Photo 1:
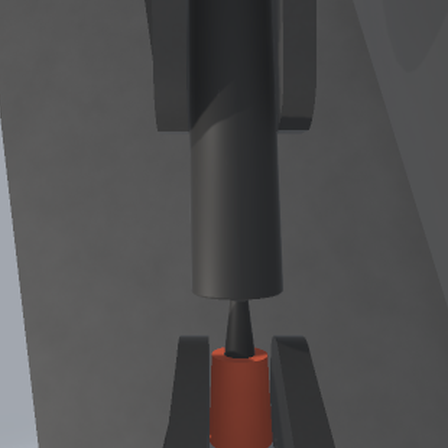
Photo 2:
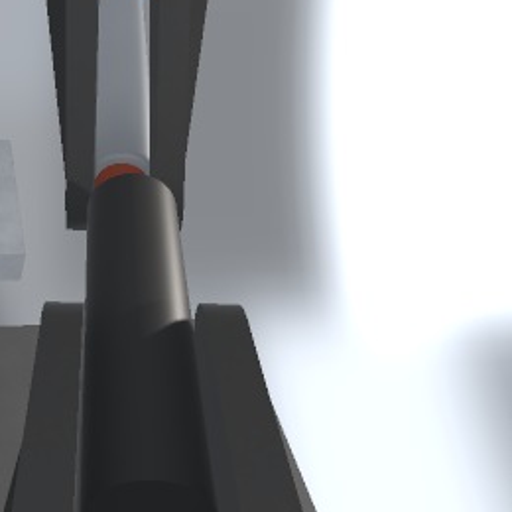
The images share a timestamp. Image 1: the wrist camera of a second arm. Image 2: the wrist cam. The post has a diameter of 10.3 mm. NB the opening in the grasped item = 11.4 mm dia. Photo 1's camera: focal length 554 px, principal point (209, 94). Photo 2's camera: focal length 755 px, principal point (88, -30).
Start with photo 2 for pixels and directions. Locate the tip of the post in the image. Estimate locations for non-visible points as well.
(123, 269)

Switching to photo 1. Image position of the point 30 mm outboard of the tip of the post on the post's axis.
(237, 123)

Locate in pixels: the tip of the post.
(239, 299)

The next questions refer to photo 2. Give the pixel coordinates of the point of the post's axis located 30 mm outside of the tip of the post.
(125, 445)

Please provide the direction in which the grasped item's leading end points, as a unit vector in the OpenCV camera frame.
[0.02, -0.37, 0.93]

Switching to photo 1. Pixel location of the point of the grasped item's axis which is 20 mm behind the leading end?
(233, 152)

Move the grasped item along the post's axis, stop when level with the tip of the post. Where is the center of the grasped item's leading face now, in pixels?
(237, 320)

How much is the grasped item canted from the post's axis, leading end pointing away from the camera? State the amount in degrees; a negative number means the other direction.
-1

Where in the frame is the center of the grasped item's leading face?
(237, 291)

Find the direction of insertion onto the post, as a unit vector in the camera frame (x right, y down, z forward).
[0.00, 0.99, -0.16]

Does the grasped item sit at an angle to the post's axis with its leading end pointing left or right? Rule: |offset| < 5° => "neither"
neither

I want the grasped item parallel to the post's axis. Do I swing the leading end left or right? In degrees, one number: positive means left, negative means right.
1

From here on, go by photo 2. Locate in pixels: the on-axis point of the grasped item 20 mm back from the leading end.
(137, 315)

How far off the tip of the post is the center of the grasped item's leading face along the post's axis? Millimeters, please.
3.9 mm

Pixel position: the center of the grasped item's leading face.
(131, 208)

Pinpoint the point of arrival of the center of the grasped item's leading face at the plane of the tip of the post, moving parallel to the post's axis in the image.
(131, 191)

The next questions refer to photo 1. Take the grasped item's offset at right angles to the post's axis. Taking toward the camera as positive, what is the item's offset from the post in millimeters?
15.2 mm
